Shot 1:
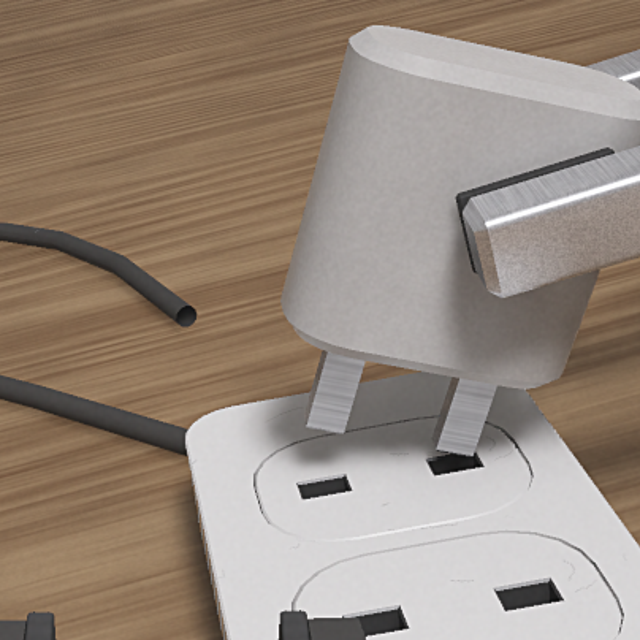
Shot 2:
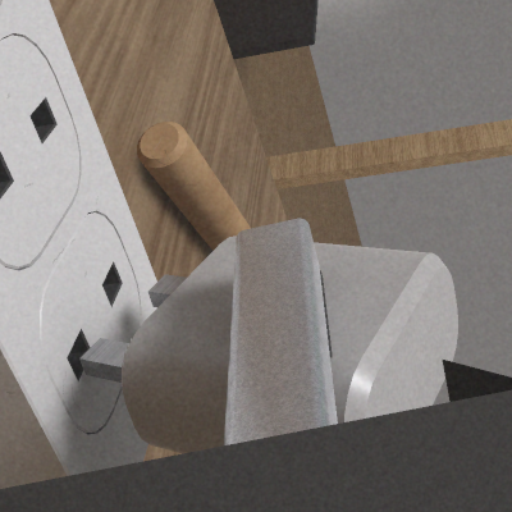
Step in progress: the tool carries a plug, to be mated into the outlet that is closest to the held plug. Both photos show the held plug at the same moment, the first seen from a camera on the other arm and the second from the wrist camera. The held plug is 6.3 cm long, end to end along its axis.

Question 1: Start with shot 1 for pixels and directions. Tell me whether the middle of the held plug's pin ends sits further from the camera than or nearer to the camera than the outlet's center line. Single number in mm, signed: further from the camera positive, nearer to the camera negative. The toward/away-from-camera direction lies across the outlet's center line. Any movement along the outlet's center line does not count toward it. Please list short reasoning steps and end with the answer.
Shot 1: tip at (387, 438), outlet at (389, 474)
Shot 2: tip at (125, 321), outlet at (97, 317)
Let g be the gap along the axis, d the offset away from shot 1's camera, and s the offset to the right in shot 1
s ≈ 0.3 mm
In shot 1 it looks 6.0 mm out along the axis: 0.87 g + 0.5 d = 6.0
In shot 2 it looks 1.5 mm across the axis (down is positive): 0.89 d + 0.46 s = 1.5
Solving: g = 6.0 mm, d = 1.5 mm
Final answer: +1.5

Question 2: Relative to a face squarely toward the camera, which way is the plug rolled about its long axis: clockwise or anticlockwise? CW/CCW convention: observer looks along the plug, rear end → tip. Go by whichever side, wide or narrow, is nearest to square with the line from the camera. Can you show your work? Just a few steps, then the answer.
Across its tip, its midline runs from (304, 423) to (469, 453)
Square to the camera, that would run from (305, 413) to (471, 464)
So it's rolled about 16° anticlockwise
Final answer: Anticlockwise

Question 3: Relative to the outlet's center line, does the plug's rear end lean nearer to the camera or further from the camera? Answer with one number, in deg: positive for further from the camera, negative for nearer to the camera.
+3

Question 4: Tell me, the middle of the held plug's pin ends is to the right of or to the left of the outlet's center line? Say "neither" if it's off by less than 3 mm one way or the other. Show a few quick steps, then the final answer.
Tip at (387, 438), outlet at (389, 474)
Gap along the axis ≈ 6.0 mm
Pushed straight in, it lands at (390, 469)
Its miss has a component of 1.9 px to the right
Scale that way ≈ 6.09 px/mm
Offset = 1.9 / 6.09 = 0.3 mm
Final answer: neither

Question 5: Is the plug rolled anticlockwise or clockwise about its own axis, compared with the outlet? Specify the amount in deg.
Clockwise, 4 degrees

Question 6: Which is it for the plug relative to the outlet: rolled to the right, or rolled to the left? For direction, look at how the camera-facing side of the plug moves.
Left

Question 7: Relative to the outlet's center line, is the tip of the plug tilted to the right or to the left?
Left

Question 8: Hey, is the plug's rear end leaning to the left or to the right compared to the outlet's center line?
Right

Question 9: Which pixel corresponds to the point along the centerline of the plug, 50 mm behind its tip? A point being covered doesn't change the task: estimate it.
(479, 146)

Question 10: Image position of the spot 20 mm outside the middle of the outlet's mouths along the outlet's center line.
(378, 366)

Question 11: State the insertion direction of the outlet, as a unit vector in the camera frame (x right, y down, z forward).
[0.17, 0.87, 0.47]

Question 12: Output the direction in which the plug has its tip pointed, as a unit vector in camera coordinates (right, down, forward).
[-0.20, 0.87, 0.45]

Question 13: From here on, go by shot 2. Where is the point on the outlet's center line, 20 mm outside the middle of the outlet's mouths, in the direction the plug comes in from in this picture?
(189, 306)

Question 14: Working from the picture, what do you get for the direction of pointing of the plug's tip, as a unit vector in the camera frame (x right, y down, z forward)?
[-0.86, -0.04, 0.51]

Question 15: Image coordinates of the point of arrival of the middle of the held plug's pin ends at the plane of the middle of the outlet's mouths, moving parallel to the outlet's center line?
(98, 324)
